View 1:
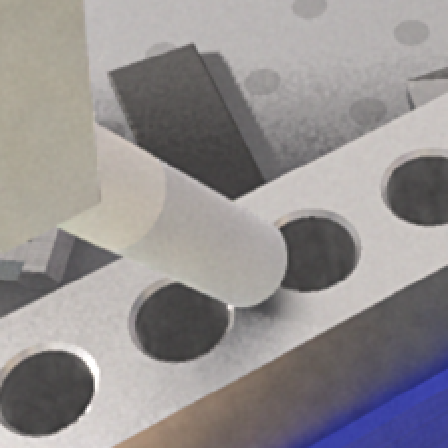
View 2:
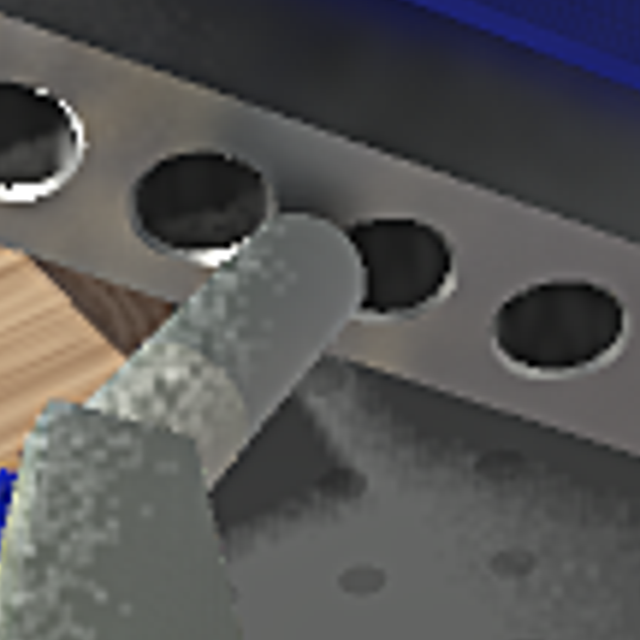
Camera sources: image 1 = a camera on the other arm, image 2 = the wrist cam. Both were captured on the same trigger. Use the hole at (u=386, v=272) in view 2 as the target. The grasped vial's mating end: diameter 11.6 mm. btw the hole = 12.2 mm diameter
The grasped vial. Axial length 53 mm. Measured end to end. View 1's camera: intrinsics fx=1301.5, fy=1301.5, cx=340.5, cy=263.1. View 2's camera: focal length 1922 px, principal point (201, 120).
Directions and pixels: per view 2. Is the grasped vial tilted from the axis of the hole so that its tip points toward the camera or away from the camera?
Away
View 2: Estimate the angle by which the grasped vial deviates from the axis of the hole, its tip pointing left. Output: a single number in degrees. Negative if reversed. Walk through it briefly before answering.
Tip at (310, 266)
20 mm back along its center line: (213, 372)
If it were straight, that would be at (321, 433)
The difference has a component of 100.9 px left
At about 12.06 px/mm, that's 100.9 / 12.06 = 8.4 mm
Its tail end leans asin(8.4 / 20) = 25° that way, so its tip points right
Answer: -25
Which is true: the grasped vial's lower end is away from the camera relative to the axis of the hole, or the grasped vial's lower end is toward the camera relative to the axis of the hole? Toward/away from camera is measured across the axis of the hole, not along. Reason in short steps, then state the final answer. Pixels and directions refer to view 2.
View 2: tip at (310, 266), hole at (386, 272)
View 1: tip at (252, 265), hole at (309, 249)
Let g be the gap along the axis, d the offset away from view 2's camera, and s the offset to the right in view 2
s ≈ -6.9 mm
In view 2 it looks -1.2 mm out along the axis: 0.7 g + 0.72 d + 0.02 s = -1.2
In view 1 it looks -0.9 mm out along the axis: 0.6 g - 0.47 d + 0.65 s = -0.9
Solving: g = 2.7 mm, d = -4.1 mm
Answer: Toward
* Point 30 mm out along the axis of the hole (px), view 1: (283, 92)
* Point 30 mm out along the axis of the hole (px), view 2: (413, 529)
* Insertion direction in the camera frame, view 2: [0.00, -0.64, 0.77]
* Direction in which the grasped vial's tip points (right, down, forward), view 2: [0.45, -0.38, 0.81]
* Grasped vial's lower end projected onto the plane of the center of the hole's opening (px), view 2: (309, 245)
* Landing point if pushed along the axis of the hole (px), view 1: (255, 278)
